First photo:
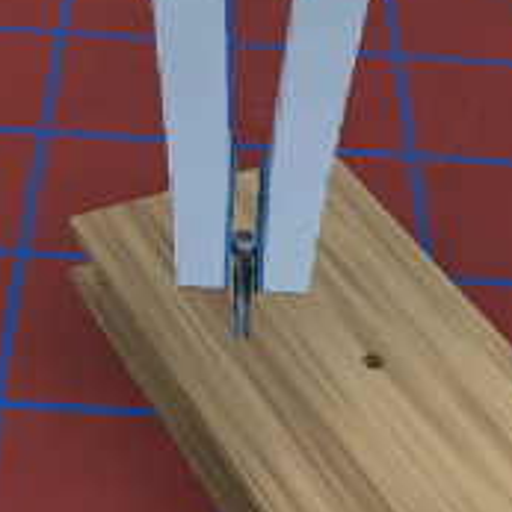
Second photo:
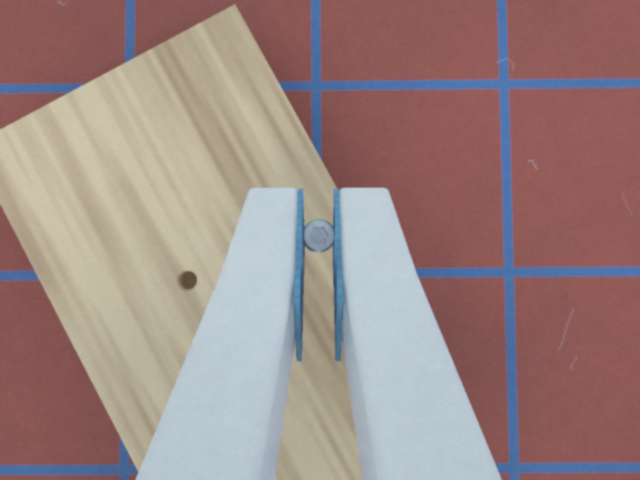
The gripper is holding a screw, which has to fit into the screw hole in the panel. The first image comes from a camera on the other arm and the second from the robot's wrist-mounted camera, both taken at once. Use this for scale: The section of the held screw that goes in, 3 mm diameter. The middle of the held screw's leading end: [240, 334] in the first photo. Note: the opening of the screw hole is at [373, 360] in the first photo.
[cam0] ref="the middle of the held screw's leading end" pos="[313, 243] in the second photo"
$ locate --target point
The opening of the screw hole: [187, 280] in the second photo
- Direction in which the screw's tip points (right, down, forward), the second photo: [-0.04, 0.06, 1.00]
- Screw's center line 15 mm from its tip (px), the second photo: [317, 238]
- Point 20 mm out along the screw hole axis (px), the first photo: [392, 276]
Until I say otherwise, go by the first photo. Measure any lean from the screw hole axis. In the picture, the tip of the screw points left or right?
right
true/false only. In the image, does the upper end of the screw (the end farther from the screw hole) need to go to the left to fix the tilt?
false
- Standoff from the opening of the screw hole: 11 mm
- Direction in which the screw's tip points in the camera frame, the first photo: [-0.01, 0.70, 0.71]
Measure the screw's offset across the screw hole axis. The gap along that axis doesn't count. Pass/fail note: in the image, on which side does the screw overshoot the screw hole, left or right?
Left
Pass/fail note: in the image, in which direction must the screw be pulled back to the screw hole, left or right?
Right
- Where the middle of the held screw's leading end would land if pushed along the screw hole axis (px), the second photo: [314, 246]
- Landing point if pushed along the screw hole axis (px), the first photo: [235, 377]
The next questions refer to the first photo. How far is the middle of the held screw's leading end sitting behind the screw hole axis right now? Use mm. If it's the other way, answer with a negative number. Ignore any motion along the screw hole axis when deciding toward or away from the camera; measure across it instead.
-10
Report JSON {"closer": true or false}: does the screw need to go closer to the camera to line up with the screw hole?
{"closer": false}
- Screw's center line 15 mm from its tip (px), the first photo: [243, 267]
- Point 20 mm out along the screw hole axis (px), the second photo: [156, 281]
